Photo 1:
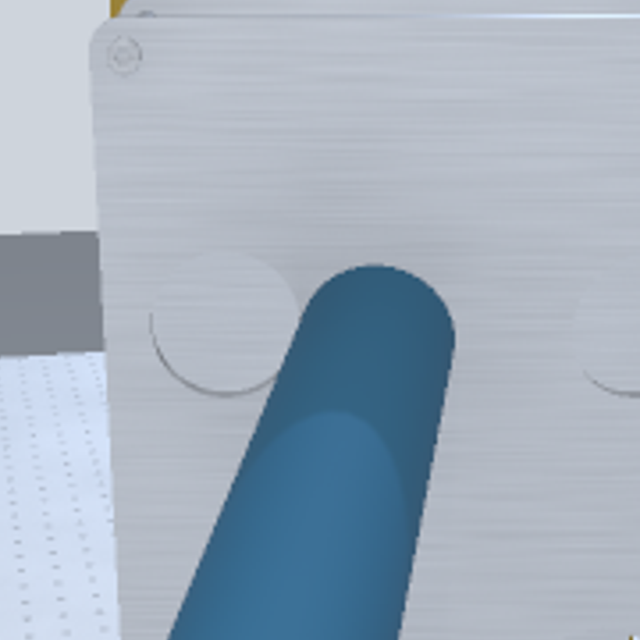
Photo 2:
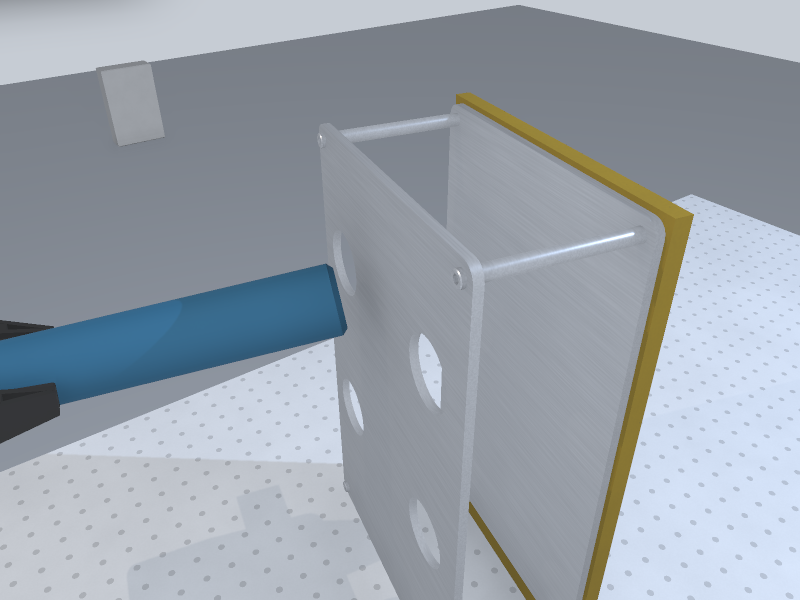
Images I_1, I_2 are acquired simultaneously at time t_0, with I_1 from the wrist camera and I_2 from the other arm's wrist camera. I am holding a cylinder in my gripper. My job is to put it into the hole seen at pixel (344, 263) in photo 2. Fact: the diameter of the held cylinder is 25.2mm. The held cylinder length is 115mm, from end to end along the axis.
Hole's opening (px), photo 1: (225, 326)
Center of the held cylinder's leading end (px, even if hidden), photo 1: (378, 334)
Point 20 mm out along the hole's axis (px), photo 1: (223, 363)
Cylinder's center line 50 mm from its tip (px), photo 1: (330, 494)
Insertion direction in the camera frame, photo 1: [0.00, -0.48, 0.88]
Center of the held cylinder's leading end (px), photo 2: (340, 298)
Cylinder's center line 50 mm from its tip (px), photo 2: (194, 333)
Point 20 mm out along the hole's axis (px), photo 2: (292, 274)
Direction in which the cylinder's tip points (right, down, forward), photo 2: [0.97, -0.24, 0.08]
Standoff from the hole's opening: 10 mm
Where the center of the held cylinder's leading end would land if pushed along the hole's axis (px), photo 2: (368, 291)
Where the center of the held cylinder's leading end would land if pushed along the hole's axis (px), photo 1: (373, 316)

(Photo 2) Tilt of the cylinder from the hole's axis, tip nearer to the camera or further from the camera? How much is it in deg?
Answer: Nearer, 14.5°

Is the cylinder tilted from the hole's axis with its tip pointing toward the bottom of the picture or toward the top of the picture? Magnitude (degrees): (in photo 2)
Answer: Up, 0.6°

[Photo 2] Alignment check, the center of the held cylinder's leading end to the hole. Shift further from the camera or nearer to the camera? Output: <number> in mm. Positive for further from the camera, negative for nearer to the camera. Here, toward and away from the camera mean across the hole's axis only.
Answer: 22

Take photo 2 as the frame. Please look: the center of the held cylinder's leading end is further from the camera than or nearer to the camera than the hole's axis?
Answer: Nearer

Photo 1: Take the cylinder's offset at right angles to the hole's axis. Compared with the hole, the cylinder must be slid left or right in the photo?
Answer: Left

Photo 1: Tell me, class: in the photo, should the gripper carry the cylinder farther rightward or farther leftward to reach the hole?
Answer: It should carry it farther leftward.

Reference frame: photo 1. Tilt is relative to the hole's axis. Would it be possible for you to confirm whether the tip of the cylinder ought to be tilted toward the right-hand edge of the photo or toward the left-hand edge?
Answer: It ought to be tilted toward the left-hand edge.

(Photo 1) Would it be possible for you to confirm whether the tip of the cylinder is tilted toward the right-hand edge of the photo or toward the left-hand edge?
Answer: It is tilted toward the right-hand edge.
